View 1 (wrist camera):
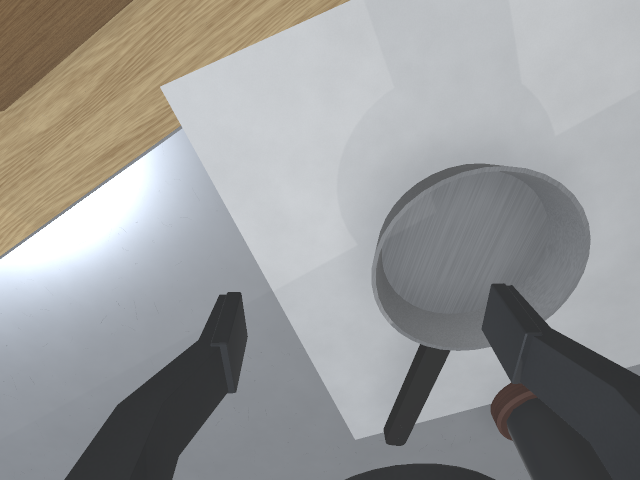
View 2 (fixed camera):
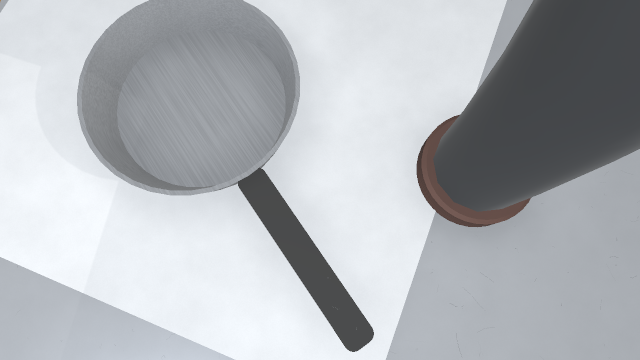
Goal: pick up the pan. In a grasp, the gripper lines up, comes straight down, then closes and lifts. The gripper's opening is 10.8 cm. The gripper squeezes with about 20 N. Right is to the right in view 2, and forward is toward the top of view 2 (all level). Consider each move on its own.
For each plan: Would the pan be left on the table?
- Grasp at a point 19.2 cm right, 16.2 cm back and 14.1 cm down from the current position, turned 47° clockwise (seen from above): Yes
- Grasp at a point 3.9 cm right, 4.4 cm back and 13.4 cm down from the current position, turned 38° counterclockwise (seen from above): Yes
